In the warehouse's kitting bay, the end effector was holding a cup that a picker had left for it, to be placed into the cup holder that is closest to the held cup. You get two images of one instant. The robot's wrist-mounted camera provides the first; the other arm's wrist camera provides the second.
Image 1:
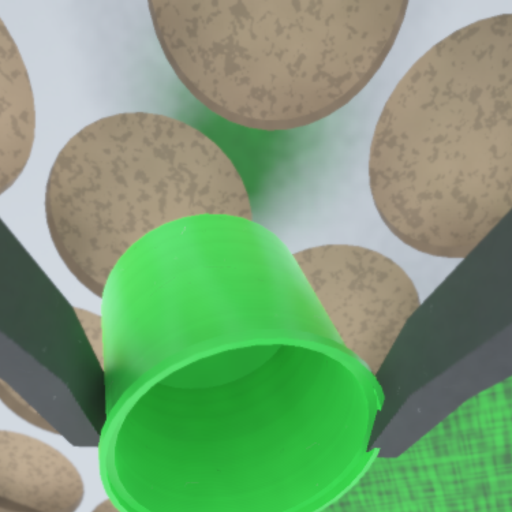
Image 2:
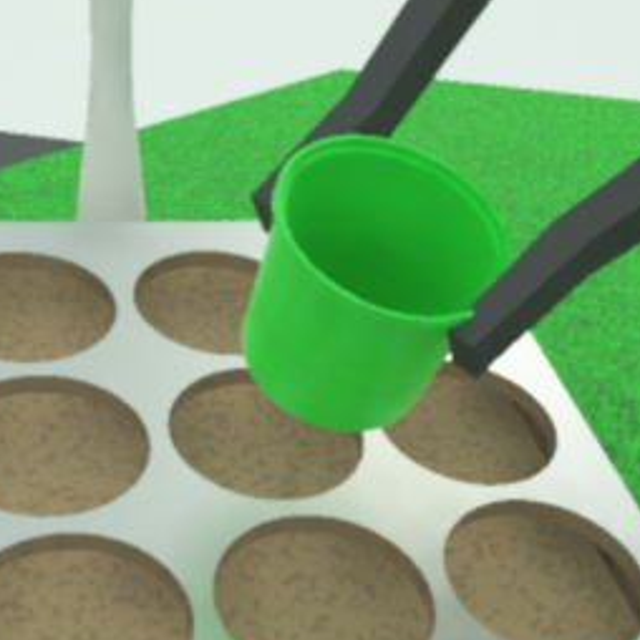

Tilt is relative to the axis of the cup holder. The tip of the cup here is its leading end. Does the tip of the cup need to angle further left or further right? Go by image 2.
Further right

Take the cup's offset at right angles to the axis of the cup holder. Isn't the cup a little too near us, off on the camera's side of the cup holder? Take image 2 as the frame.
Yes

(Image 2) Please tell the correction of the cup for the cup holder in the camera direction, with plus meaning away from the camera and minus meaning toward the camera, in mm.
+9.4 mm

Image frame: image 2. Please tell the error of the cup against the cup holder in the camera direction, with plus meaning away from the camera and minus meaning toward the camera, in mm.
-9.4 mm

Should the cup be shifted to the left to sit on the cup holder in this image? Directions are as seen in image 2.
Yes

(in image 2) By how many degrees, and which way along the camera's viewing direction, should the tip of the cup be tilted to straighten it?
11° toward the camera
